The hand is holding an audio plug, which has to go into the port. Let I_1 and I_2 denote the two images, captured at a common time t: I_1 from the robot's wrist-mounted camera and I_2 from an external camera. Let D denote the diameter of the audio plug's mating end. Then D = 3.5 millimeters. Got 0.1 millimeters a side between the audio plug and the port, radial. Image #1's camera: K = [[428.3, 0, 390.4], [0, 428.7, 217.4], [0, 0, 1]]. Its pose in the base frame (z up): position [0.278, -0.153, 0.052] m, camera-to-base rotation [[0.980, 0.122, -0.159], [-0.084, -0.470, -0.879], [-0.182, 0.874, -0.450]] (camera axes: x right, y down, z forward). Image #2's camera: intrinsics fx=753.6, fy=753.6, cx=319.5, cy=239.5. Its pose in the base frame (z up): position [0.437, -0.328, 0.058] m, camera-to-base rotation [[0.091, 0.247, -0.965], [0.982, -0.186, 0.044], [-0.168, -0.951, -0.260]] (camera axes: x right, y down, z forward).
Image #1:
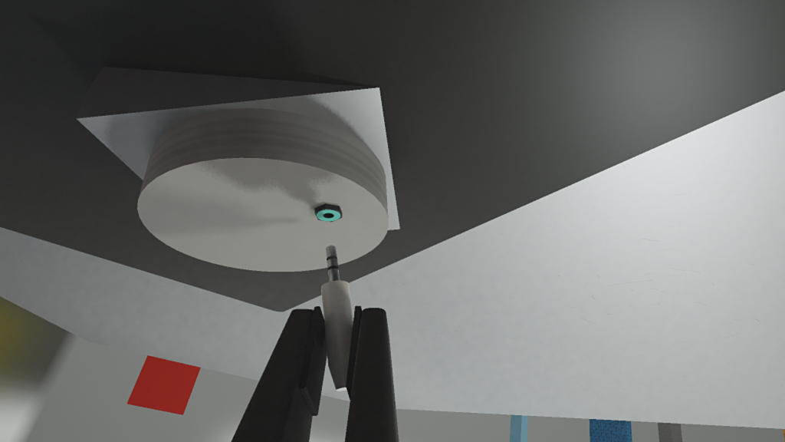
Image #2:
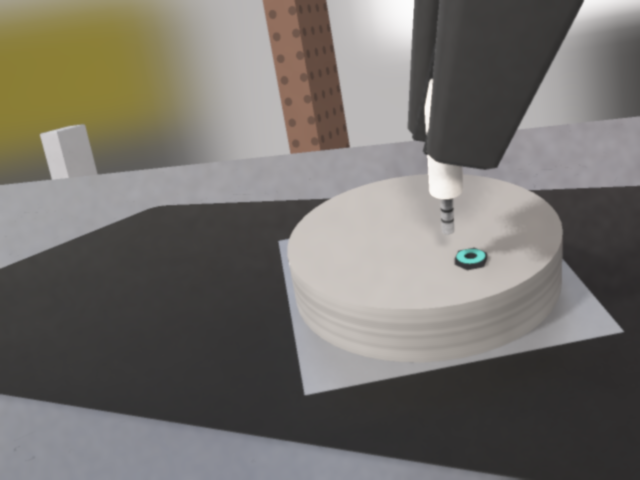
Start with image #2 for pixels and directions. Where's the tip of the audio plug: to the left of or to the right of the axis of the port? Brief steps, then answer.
Tip at (448, 232), port at (470, 255)
Gap along the axis ≈ 8.8 mm
Pushed straight in, it lands at (450, 259)
Its miss has a component of 20.8 px left
Scale that way ≈ 3.57 px/mm
Offset = 20.8 / 3.57 = 5.8 mm
Answer: Left

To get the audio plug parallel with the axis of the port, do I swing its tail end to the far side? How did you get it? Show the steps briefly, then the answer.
Tip at (448, 232)
20 mm back along its center line: (445, 170)
If it were straight, that would be at (443, 167)
The difference has a component of 3.4 px to the near side
At about 1.56 px/mm, that's 3.4 / 1.56 = 2.2 mm
Its tail end leans asin(2.2 / 20) = 6° that way, so its tip points to the far side
Answer: Yes
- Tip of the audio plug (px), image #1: (330, 246)
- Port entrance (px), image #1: (328, 215)
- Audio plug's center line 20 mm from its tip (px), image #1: (336, 303)
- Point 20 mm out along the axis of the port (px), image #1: (327, 271)
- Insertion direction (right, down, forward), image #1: [-0.05, -0.88, 0.48]
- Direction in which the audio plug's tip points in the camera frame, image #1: [-0.16, -0.87, 0.47]
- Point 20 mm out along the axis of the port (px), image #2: (467, 193)
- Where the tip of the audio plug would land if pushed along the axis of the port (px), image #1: (331, 223)

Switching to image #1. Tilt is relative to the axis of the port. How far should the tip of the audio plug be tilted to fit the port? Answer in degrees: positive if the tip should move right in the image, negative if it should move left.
+6°

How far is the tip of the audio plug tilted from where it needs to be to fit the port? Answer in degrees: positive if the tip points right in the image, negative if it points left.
-6°

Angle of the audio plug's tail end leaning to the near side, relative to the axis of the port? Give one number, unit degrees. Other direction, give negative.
1
